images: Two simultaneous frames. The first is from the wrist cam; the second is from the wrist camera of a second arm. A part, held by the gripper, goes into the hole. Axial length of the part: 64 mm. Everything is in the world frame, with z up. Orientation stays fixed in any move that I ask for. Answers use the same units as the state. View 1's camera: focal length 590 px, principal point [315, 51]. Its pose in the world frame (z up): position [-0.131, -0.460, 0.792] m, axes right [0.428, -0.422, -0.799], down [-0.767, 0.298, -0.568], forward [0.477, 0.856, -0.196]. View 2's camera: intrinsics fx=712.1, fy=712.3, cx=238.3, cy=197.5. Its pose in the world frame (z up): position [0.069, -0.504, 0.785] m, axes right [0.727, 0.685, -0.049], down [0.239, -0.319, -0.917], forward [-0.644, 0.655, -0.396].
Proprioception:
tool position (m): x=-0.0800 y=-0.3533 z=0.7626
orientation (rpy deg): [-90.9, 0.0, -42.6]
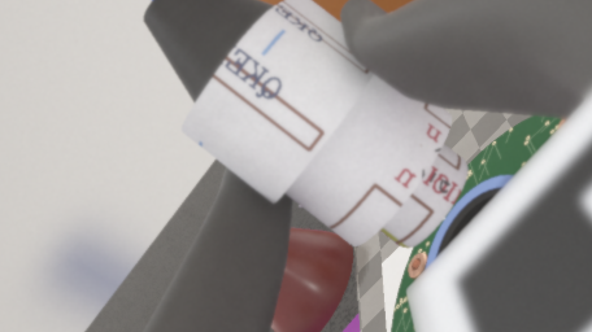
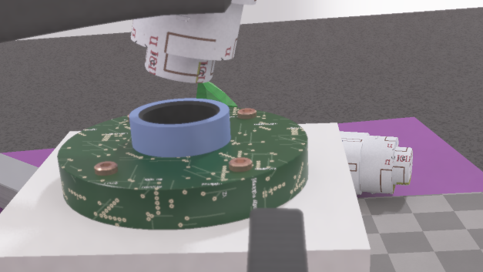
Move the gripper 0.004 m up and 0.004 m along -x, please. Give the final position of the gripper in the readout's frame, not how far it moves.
x=-0.0840 y=-0.3533 z=0.7666
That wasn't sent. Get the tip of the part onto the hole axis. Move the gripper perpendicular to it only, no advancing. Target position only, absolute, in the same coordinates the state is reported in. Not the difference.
x=-0.0816 y=-0.3528 z=0.7626
